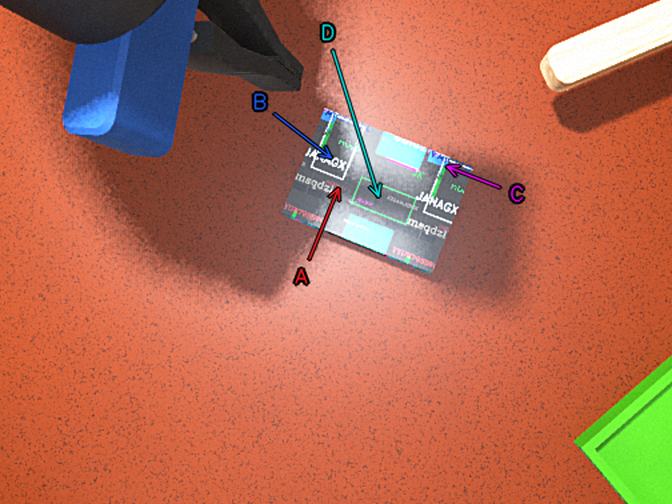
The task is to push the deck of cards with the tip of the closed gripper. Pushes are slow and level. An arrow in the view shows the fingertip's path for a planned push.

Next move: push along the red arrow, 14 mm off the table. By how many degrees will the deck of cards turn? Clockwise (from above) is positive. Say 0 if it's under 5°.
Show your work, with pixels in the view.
The push goes from (309, 259) to (338, 188).
In the view, it goes mostly up.
The center of mass is at (377, 192).
The push's line passes left of the center of mass.
Pushing up, left of the center of mass, turns it clockwise.
Answer: 22
